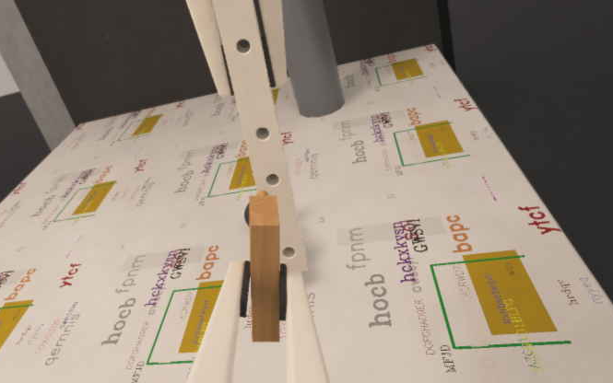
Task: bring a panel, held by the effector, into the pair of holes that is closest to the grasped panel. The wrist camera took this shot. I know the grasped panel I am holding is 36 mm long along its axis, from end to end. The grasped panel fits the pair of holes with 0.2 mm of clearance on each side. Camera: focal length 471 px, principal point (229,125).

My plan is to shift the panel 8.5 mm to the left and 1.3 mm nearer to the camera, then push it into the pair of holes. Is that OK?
Not yet. That move goes the wrong way. Twist the panel 11° anticlockwise, as seen from its tail end. Move the panel 8.5 mm to the right and 1.3 mm nearer to the camera. Then guide it straight in.
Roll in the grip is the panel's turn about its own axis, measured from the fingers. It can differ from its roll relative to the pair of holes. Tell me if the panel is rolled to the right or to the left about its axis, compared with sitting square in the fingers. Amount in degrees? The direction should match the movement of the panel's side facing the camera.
Left, 3°
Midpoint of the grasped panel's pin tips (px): (262,234)
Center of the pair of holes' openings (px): (281,217)
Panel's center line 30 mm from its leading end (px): (264,277)
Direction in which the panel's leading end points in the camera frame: [0.04, -0.33, 0.94]
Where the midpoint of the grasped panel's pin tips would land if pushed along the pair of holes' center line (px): (262,220)
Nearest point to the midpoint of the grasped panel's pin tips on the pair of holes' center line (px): (282,231)
